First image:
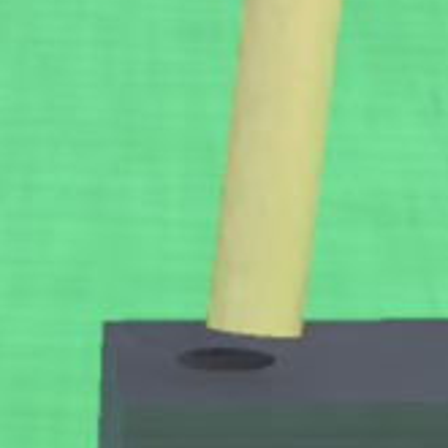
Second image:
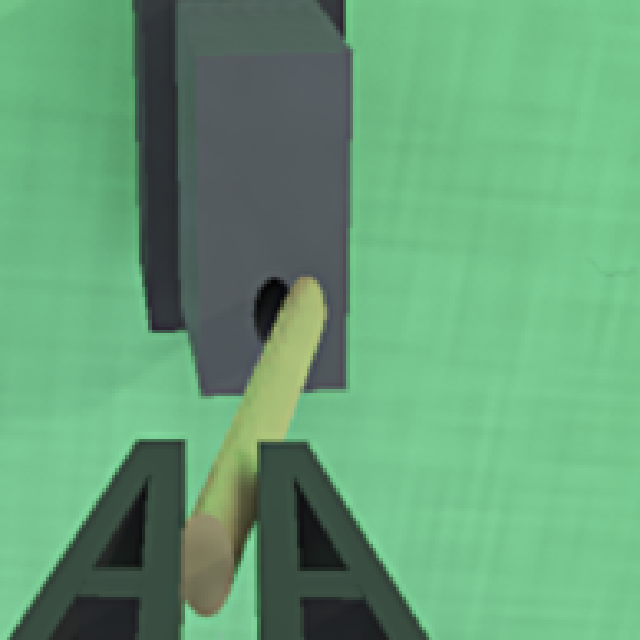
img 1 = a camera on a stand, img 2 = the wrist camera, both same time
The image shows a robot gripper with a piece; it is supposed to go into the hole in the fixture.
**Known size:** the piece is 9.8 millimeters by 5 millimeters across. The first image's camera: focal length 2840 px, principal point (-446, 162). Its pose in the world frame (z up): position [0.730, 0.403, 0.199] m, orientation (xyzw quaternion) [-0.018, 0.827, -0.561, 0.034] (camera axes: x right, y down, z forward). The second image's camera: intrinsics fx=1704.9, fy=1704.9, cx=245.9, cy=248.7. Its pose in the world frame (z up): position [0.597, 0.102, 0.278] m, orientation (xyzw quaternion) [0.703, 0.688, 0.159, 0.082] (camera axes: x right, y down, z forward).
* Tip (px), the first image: (253, 330)
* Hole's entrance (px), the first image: (225, 359)
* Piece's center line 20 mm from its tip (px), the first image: (275, 139)
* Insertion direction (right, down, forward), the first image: [0.04, 0.93, 0.37]
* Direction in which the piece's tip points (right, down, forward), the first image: [-0.08, 0.99, 0.13]
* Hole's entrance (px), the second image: (274, 313)
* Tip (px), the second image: (305, 312)
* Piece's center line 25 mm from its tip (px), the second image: (282, 370)
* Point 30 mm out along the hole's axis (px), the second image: (306, 407)
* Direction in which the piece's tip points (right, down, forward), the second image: [0.14, -0.24, 0.96]
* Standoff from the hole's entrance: 5 mm
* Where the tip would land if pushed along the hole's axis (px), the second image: (300, 298)
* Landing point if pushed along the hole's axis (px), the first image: (250, 374)

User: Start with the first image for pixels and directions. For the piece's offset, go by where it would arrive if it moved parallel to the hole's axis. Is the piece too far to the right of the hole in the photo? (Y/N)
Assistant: Y

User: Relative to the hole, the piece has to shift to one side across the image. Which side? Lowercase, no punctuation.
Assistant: left

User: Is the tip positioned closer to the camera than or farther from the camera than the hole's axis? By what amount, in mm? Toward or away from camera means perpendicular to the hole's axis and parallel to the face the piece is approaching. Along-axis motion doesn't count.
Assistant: 3 mm closer

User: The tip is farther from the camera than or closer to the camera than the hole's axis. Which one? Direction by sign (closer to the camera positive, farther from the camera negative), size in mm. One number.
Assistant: 3

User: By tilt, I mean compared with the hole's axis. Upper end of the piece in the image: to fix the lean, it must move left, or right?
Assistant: left

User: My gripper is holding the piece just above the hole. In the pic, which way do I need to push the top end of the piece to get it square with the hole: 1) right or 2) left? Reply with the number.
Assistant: 2

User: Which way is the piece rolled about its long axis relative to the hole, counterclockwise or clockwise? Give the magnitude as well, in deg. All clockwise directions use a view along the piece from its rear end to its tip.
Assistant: 0°

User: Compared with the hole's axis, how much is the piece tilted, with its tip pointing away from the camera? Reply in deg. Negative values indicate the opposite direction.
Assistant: -15

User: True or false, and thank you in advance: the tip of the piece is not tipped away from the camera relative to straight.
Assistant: True

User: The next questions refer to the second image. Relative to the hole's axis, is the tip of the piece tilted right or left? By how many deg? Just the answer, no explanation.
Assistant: 12° right

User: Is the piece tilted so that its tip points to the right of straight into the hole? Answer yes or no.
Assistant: yes
